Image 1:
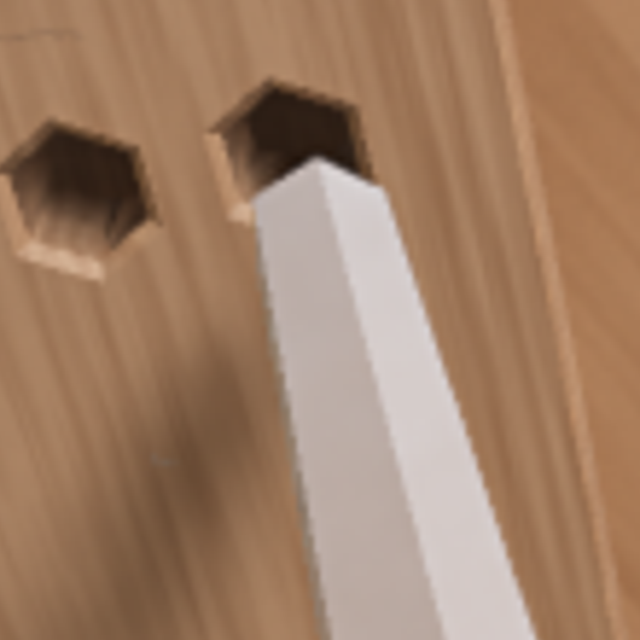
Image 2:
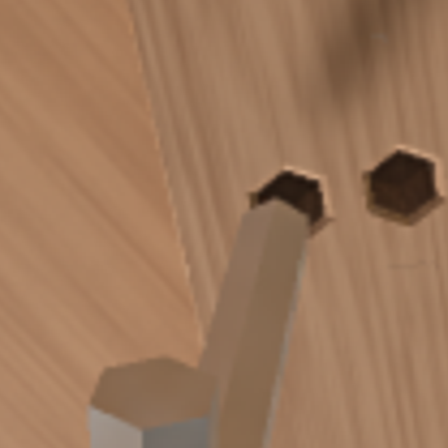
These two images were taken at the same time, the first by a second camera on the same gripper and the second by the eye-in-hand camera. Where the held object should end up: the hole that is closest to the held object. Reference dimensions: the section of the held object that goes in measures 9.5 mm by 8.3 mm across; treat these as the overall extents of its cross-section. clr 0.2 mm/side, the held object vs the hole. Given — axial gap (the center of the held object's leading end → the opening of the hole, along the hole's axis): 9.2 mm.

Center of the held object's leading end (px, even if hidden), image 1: (319, 227)
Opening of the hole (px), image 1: (290, 162)
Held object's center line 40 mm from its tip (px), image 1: (396, 535)
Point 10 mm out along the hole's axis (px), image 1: (279, 222)
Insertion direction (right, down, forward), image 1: [0.00, -0.54, 0.84]
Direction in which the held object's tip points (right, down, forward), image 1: [-0.16, -0.50, 0.85]
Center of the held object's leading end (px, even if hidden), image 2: (276, 230)
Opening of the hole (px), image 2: (291, 206)
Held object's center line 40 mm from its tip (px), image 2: (233, 404)
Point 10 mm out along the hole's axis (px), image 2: (295, 237)
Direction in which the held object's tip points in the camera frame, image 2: [0.16, -0.43, 0.89]
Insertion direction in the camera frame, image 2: [0.00, -0.40, 0.92]
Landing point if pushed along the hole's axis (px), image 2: (272, 201)
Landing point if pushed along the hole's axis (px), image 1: (327, 171)

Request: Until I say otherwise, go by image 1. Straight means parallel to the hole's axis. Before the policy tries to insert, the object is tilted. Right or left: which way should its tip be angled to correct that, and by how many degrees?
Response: Right, 8 degrees

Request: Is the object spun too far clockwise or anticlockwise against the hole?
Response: clockwise

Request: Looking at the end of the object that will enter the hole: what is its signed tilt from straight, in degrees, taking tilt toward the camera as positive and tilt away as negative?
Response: -4°
